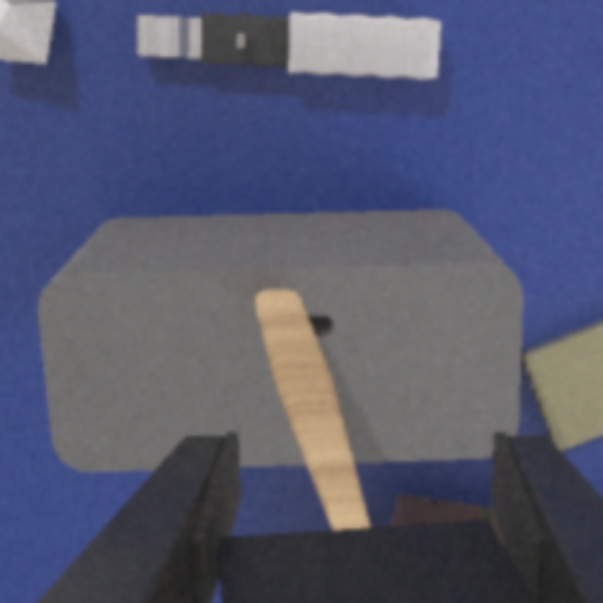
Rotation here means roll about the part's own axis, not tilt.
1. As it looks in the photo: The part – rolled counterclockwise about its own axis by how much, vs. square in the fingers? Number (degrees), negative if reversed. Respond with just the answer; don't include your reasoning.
0
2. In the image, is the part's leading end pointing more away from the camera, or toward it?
Away
